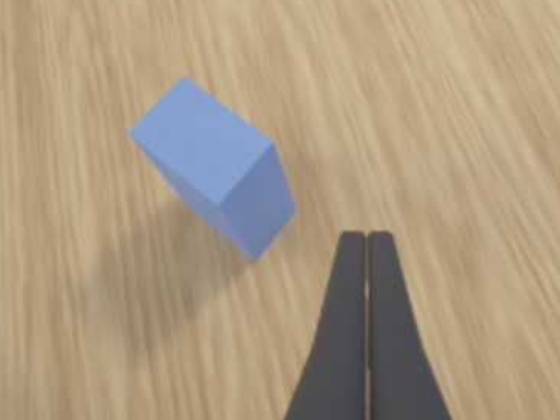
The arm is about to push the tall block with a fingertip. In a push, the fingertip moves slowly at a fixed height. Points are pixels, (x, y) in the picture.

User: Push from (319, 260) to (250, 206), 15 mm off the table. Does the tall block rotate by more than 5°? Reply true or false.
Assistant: false
